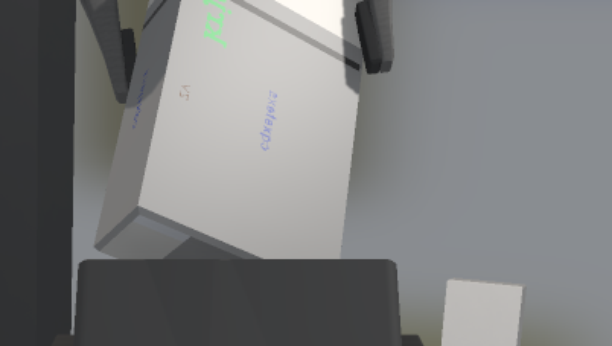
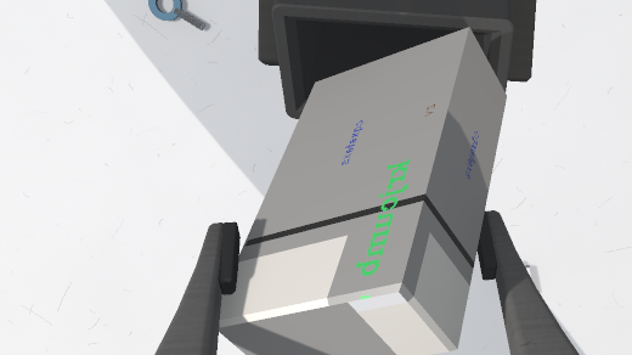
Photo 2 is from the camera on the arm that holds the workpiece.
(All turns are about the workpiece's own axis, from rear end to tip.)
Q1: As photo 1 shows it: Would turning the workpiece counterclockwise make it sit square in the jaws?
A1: yes
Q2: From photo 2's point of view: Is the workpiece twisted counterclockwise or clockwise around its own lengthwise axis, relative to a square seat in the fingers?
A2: counterclockwise
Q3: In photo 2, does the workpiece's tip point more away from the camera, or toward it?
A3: away
